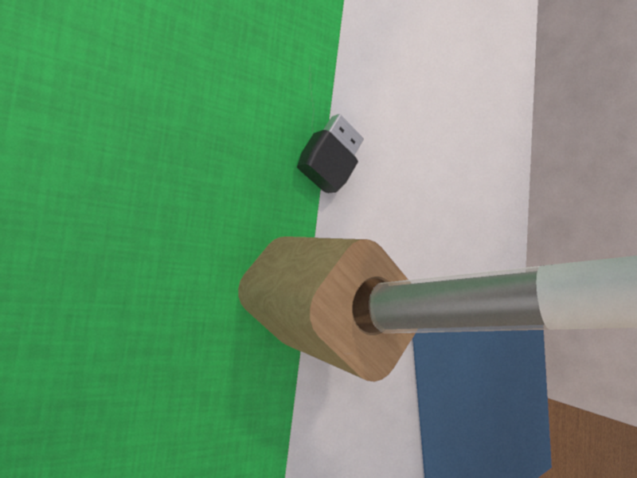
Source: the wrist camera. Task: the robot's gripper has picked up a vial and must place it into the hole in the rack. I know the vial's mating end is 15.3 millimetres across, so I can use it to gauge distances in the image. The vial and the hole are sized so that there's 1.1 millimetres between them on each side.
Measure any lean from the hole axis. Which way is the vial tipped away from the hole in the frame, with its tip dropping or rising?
dropping

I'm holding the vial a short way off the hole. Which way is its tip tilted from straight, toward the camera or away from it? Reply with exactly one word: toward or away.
toward

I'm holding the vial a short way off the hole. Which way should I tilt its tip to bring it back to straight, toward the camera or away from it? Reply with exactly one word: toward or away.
away

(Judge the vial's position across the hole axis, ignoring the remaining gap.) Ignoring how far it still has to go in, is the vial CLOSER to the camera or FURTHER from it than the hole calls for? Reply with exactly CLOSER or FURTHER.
CLOSER

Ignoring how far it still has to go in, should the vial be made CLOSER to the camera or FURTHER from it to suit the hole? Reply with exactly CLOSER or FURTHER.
FURTHER

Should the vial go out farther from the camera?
Yes
